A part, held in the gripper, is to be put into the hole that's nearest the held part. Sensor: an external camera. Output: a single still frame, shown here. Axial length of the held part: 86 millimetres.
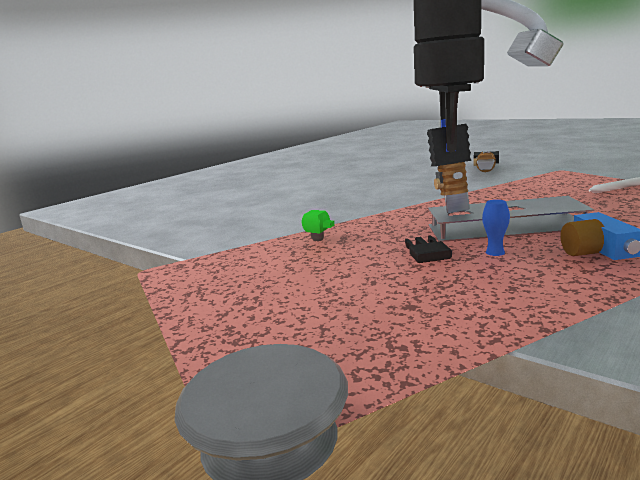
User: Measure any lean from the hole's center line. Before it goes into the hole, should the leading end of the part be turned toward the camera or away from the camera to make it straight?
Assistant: away
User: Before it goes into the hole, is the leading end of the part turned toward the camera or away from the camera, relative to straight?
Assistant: toward
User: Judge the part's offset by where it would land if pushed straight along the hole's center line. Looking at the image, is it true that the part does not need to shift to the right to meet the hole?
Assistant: No
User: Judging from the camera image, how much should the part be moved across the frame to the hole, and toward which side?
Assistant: 3.1 mm toward the right
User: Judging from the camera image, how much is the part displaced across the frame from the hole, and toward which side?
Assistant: 3.1 mm toward the left
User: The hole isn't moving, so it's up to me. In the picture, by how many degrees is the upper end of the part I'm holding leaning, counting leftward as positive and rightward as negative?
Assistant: 5.8°
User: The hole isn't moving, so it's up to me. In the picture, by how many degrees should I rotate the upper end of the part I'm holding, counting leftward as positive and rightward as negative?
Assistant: -5.8°
